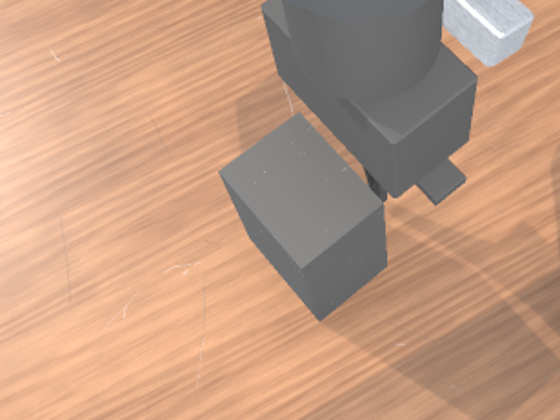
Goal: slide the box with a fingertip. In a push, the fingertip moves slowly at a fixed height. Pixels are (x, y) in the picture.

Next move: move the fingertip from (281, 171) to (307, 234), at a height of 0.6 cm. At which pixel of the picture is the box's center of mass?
(309, 222)

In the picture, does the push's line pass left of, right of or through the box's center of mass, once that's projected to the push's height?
Through it

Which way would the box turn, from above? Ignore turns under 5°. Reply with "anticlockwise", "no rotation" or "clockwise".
no rotation
